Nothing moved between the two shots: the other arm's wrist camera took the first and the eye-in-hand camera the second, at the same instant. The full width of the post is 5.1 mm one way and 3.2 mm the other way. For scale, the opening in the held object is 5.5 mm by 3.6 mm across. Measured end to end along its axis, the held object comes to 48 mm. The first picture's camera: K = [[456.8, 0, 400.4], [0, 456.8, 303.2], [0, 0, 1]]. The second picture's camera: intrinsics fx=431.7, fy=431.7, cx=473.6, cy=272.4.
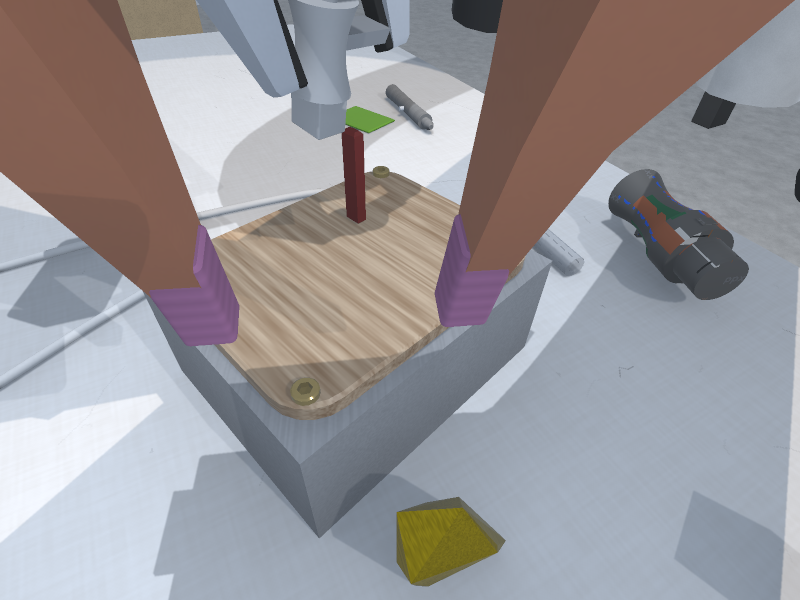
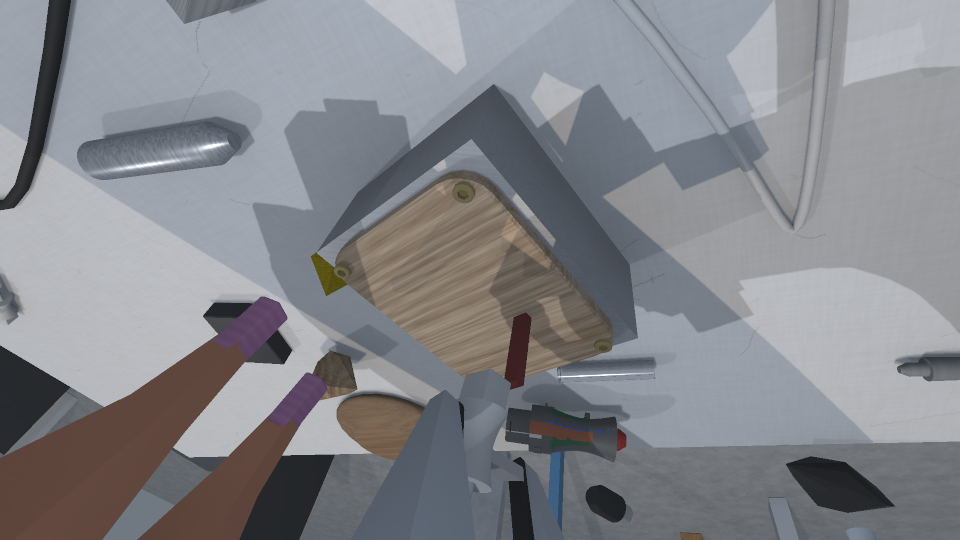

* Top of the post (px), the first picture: [352, 129]
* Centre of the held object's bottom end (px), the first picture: [318, 127]
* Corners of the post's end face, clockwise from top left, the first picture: [345, 128], [350, 126], [359, 130], [354, 132]
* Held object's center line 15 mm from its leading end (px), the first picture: [320, 60]
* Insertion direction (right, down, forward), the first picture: [-0.03, 0.72, 0.69]
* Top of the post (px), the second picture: [513, 387]
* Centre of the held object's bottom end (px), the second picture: [488, 378]
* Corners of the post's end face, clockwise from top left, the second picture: [506, 387], [516, 384], [519, 387], [510, 389]
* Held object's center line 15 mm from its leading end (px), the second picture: [474, 432]
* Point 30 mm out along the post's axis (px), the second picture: [498, 495]
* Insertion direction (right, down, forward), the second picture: [0.18, -0.68, 0.71]
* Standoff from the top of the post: 4 mm
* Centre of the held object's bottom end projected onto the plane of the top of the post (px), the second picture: [490, 367]
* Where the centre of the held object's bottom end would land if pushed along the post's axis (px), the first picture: [319, 141]
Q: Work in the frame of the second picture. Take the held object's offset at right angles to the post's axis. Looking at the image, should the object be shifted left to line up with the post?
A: No
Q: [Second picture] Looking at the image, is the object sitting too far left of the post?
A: Yes
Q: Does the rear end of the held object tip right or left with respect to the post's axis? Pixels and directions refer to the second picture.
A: Left
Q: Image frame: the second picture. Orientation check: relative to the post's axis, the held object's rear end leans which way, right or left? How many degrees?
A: 4 degrees left
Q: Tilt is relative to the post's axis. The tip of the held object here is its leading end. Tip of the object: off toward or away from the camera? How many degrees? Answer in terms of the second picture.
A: Toward, 8°
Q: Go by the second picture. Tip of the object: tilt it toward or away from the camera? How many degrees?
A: Away, 8°
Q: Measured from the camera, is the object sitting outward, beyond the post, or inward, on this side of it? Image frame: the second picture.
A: Inward
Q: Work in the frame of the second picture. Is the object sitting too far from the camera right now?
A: No
